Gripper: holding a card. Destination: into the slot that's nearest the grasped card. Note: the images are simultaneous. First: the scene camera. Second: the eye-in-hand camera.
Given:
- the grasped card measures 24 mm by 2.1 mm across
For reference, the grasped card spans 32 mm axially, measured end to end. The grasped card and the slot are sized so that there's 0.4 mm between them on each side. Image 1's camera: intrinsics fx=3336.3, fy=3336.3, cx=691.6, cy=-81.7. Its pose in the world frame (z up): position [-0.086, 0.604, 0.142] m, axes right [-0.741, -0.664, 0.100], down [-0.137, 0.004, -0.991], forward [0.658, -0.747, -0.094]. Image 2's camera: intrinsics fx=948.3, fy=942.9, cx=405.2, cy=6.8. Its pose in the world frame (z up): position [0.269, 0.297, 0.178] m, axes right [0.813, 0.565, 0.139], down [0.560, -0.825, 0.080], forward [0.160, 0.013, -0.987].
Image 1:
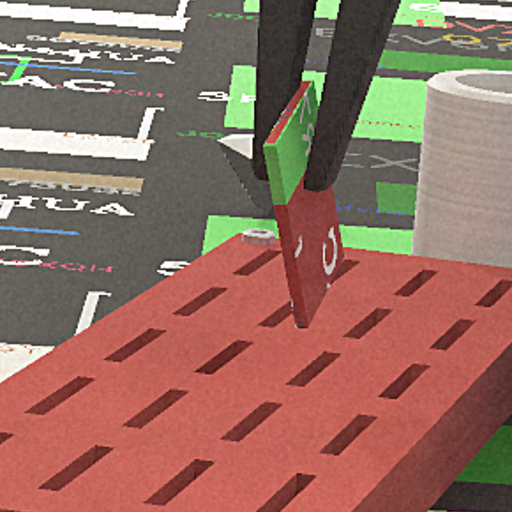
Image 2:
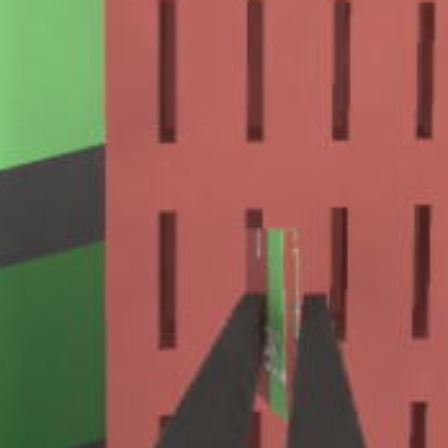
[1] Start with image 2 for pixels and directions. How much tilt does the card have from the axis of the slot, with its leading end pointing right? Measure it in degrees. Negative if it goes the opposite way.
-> -9

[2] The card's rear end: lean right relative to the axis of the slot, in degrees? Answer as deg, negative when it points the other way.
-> 9

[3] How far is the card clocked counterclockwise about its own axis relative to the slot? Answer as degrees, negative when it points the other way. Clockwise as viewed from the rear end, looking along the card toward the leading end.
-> 0

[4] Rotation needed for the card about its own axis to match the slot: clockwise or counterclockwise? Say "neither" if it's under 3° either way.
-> neither

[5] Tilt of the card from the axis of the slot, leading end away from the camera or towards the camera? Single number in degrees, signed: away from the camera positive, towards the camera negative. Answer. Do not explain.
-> 18

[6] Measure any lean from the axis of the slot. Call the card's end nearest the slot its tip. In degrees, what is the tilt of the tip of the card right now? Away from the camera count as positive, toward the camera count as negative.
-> +18°
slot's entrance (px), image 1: [314, 368]
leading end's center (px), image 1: [320, 292]
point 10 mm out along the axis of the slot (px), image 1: [319, 307]
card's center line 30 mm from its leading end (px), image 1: [290, 122]
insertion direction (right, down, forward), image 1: [-0.10, 0.99, 0.09]
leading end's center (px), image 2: [252, 304]
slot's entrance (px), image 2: [254, 277]
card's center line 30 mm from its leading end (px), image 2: [288, 321]
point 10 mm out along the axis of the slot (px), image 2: [252, 299]
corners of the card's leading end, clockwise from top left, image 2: [245, 229], [258, 228], [260, 381], [247, 382]
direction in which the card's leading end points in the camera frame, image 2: [-0.31, 0.22, 0.93]
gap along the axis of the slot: 1.25 cm
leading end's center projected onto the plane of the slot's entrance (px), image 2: [254, 276]
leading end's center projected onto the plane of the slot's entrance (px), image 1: [313, 369]

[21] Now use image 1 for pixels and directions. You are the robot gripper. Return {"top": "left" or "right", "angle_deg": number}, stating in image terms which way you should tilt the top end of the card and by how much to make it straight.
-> {"top": "right", "angle_deg": 14}
